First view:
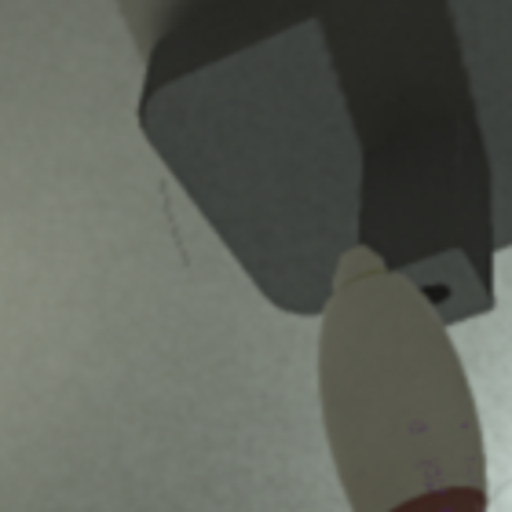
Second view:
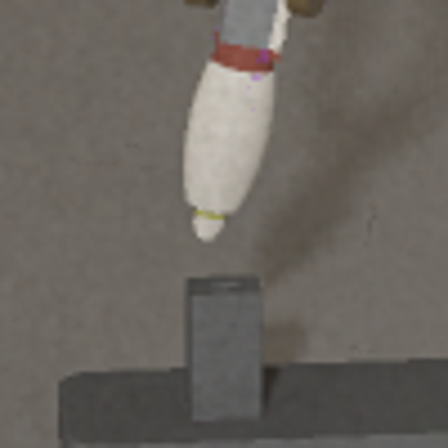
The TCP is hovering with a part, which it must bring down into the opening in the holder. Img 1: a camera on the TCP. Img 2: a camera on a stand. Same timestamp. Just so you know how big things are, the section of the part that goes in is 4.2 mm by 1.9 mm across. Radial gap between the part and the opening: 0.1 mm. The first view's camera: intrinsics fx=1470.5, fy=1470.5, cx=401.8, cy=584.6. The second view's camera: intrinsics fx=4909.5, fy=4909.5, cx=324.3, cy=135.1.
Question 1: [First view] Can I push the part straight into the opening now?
No. Swing the part's rear end 13° left and 2° towards the camera, pivoting on its tip. Shift the part 5.8 mm right and 7.4 mm away from the camera. Then guide it straight in.
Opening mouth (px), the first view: (425, 297)
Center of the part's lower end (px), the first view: (353, 253)
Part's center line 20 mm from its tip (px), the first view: (408, 451)
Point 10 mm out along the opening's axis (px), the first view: (423, 384)
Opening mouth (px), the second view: (223, 285)
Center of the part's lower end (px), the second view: (205, 237)
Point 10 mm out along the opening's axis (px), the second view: (223, 213)
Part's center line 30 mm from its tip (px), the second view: (248, 36)
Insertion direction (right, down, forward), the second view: [0.00, 0.96, 0.30]
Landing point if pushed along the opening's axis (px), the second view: (205, 263)
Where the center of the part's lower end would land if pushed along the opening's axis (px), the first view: (355, 223)
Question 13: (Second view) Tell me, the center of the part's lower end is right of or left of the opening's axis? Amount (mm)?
Left, 2.4 mm
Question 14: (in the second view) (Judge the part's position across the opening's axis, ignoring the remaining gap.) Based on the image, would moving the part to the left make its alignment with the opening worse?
Yes
